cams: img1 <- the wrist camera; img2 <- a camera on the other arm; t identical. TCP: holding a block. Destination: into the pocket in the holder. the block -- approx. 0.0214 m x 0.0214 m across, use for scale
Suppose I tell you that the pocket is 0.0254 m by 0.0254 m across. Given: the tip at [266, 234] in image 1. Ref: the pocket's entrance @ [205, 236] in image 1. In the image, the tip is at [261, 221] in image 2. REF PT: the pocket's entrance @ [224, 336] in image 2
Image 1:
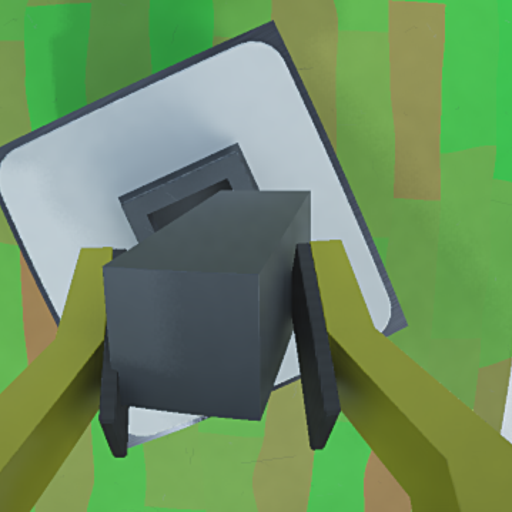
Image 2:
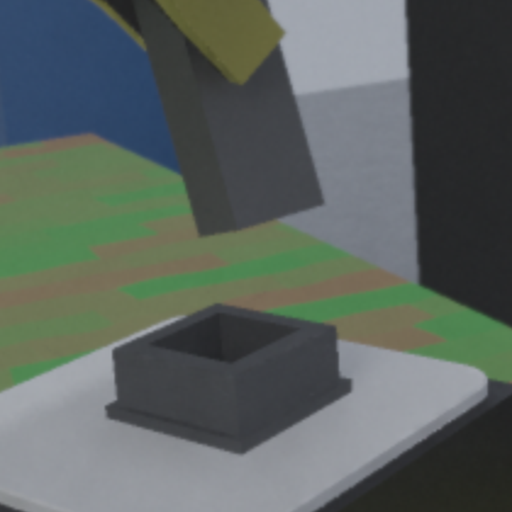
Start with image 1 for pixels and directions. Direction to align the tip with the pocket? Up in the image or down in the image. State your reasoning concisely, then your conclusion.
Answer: Tip at [266, 234], pocket at [205, 236]
Gap along the axis ≈ 29.7 mm
Pushed straight in, it lands at [255, 219]
Its miss has a component of 16.7 px up in the image
Scale that way ≈ 3.46 px/mm
Offset = 16.7 / 3.46 = 4.8 mm
=> Down

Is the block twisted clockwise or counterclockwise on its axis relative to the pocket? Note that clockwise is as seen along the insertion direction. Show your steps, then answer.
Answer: Across its tip, its midline runs from [222, 234] to [311, 235]
Matched to the pocket, that would run from [226, 251] to [307, 217]
So it's rolled about 23° clockwise
=> Clockwise

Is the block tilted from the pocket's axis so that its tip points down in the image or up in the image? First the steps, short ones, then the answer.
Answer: Tip at [266, 234]
50 mm back along its center line: [211, 307]
If it were straight, that would be at [300, 281]
The difference has a component of 27.4 px down in the image
At about 6.17 px/mm, that's 27.4 / 6.17 = 4.4 mm
Its back end leans asin(4.4 / 50) = 5° that way, so its tip points up in the image
=> Up

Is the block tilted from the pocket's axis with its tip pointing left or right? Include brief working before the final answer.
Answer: Tip at [266, 234]
50 mm back along its center line: [211, 307]
If it were straight, that would be at [300, 281]
The difference has a component of 87.7 px left
At about 6.41 px/mm, that's 87.7 / 6.41 = 13.7 mm
Its back end leans asin(13.7 / 50) = 16° that way, so its tip points right
=> Right

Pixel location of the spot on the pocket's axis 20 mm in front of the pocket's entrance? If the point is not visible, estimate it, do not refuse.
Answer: [206, 248]

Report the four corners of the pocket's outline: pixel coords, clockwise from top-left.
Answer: [146, 214], [227, 178], [264, 257], [183, 293]

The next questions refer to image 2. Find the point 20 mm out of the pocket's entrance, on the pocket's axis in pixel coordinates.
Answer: [217, 253]

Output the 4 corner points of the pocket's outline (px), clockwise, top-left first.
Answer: [146, 344], [218, 312], [301, 328], [231, 363]

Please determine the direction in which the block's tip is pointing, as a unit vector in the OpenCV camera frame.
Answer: [0.27, 0.96, 0.01]

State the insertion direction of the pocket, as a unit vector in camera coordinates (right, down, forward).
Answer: [0.07, 0.97, 0.23]

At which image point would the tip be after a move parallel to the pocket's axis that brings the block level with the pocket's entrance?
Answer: [270, 349]

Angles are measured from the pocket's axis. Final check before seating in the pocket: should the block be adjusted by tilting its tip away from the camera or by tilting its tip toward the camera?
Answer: It should be adjusted by tilting its tip 13° away from the camera.

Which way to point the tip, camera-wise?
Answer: Away from the camera.
